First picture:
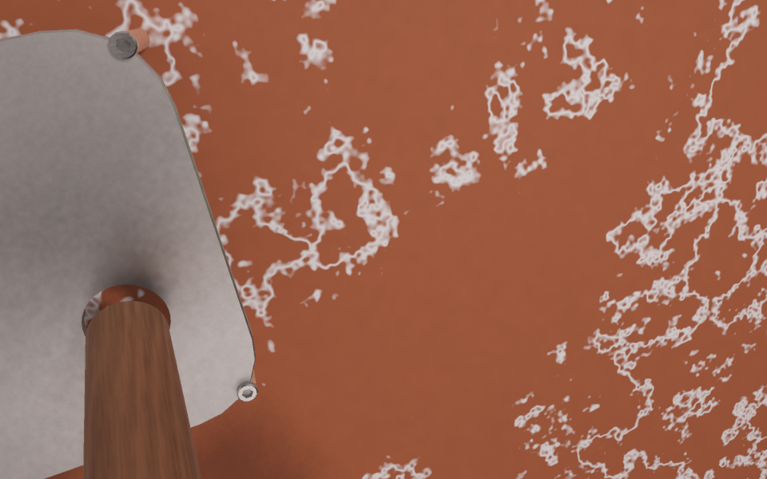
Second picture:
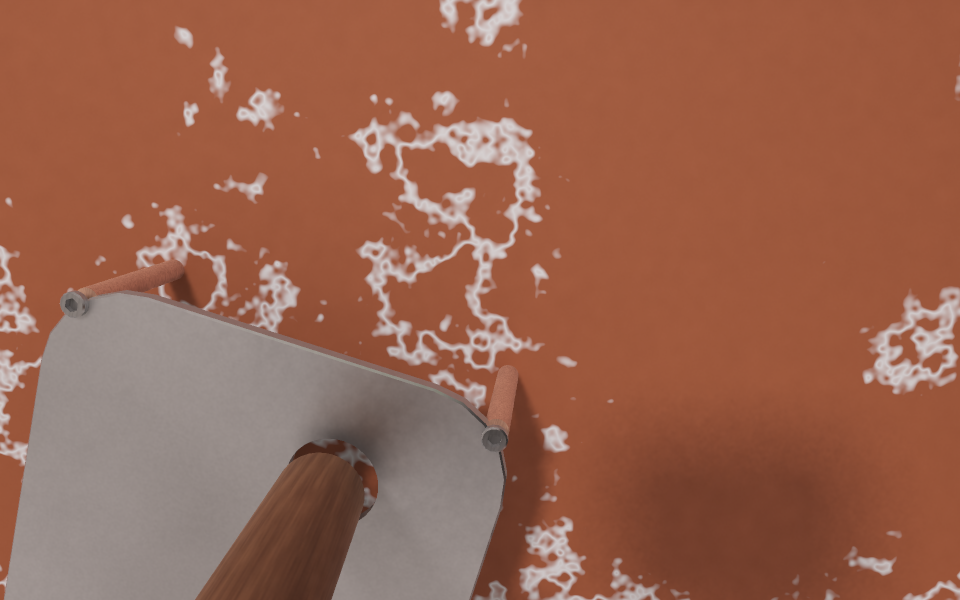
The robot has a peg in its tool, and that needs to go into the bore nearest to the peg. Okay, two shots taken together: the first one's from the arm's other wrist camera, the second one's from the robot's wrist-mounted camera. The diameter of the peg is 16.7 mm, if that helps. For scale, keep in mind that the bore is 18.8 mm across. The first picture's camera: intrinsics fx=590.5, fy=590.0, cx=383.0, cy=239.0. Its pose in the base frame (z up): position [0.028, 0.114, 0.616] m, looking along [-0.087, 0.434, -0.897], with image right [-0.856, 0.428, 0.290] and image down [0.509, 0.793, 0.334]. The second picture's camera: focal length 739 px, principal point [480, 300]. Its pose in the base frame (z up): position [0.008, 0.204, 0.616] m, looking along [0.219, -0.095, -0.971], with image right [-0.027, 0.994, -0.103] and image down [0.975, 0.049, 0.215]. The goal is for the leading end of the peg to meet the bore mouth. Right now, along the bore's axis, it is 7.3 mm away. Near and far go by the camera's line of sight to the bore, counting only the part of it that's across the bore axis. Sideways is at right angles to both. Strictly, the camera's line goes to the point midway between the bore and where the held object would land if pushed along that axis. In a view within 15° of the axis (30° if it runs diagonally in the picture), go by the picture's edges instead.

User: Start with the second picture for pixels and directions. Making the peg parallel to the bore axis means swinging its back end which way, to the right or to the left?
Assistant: left

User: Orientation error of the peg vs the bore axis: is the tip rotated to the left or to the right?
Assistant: left

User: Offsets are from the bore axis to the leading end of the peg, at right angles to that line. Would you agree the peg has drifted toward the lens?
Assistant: Yes
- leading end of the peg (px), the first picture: [128, 335]
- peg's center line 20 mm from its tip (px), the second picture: [295, 544]

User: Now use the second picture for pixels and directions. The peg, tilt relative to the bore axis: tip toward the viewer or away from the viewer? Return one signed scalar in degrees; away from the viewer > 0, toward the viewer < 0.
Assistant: 8

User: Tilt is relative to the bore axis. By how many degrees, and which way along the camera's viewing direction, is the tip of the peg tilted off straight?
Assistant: 8° away from the camera
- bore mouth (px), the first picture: [127, 322]
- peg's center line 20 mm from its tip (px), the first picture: [133, 389]
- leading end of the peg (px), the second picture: [320, 495]
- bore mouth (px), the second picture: [331, 482]
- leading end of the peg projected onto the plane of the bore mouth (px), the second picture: [331, 477]
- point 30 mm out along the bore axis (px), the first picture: [110, 397]
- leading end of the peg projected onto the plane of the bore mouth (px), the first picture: [131, 319]

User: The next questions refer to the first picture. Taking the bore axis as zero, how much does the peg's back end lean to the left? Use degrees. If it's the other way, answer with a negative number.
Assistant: -8

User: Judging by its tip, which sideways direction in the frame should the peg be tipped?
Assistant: Right
